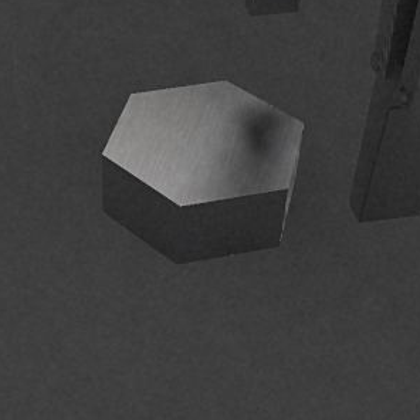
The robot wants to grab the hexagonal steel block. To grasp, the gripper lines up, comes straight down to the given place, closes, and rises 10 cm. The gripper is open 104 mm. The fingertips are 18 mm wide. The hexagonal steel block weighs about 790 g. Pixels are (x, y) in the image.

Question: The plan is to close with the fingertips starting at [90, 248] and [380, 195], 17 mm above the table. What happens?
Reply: It slips out of the fingers as they lift.
